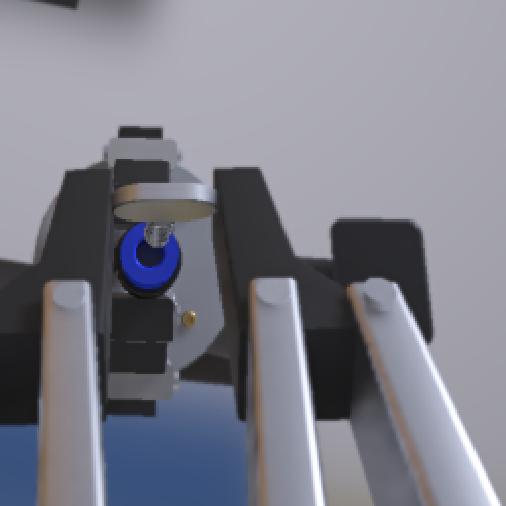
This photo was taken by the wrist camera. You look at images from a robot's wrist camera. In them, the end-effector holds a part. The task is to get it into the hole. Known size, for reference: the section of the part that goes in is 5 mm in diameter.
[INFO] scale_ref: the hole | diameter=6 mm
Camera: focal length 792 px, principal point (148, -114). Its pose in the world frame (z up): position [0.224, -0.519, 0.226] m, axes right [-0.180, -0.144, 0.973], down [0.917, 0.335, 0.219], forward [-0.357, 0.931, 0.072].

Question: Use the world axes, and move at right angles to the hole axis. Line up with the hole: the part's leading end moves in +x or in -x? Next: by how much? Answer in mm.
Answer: 1.2 mm +x

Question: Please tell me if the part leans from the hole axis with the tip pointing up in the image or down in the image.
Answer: down

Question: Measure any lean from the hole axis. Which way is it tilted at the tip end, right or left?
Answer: left

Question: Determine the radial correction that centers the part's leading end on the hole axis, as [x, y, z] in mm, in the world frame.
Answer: [1.2, -0.1, -0.6]

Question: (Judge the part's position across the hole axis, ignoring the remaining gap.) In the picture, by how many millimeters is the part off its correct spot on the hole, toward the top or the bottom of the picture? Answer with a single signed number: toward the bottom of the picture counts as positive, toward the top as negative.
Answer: -1.1 mm

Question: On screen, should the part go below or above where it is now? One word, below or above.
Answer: below

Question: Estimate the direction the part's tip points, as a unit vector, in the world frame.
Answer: [0.29, 0.95, 0.13]

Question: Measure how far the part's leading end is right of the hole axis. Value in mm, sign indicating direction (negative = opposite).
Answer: 0.7

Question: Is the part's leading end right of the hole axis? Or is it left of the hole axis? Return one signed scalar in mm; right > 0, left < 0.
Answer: 0.7
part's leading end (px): (156, 234)
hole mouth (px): (149, 252)
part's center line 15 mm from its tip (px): (162, 212)
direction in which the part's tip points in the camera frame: [-0.06, 0.61, 0.79]
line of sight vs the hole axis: 6°

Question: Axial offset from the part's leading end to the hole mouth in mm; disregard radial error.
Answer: Unclear from nearly end-on: probably 7 to 27 mm. A side view would settle it.
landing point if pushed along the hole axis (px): (153, 247)
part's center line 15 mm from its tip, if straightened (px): (159, 223)
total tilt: 7°
